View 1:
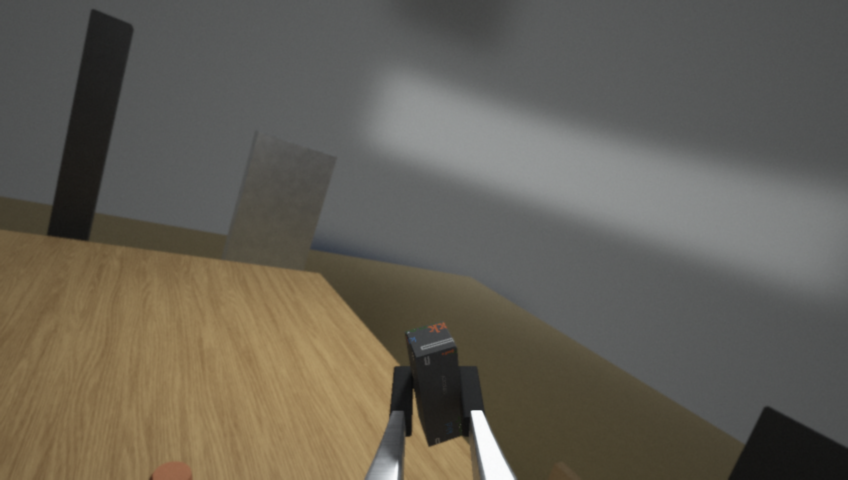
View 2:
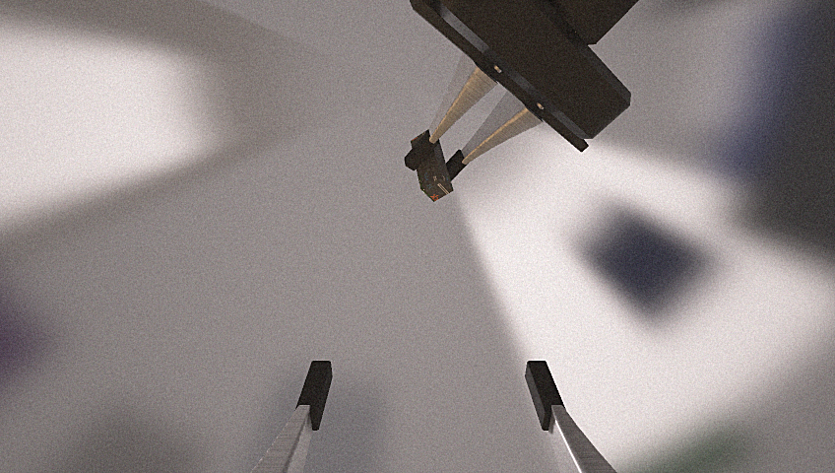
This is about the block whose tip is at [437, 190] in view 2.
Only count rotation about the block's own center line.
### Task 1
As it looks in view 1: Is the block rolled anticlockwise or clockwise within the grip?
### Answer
Anticlockwise

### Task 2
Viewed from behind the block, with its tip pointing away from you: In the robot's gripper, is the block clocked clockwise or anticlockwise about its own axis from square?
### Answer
Anticlockwise

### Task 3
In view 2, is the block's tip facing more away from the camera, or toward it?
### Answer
Toward

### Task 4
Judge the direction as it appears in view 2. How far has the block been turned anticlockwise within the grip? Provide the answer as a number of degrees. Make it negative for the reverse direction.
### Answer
-16.6

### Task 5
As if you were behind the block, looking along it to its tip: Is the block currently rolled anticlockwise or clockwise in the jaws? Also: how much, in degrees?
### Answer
Anticlockwise, 16.6°
